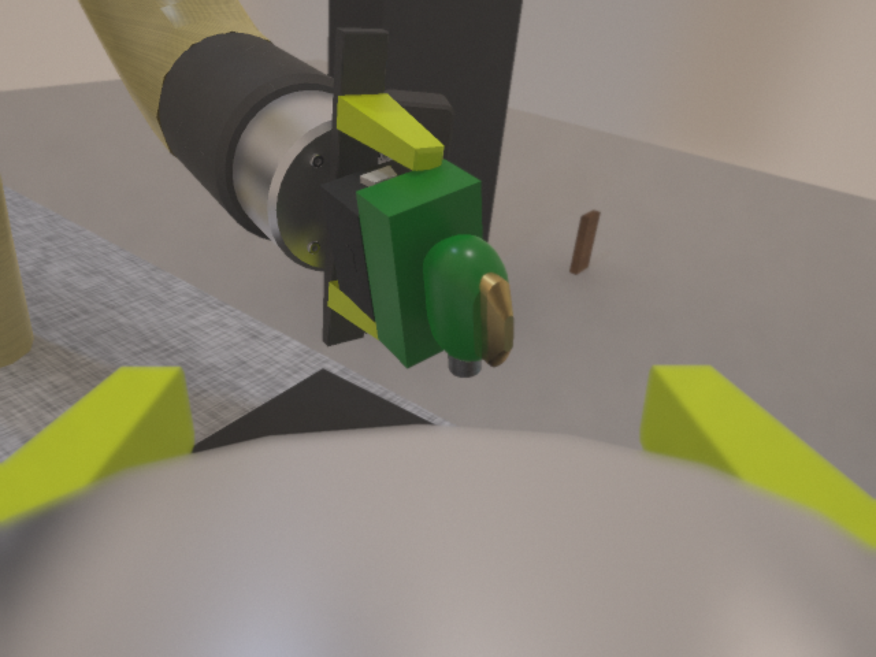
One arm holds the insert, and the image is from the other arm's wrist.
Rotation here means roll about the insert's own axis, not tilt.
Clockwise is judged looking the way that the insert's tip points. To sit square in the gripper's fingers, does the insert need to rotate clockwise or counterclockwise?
Counterclockwise
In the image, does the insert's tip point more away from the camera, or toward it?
Toward
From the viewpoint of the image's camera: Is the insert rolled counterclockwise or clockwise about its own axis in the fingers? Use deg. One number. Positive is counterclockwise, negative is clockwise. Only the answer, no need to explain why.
13
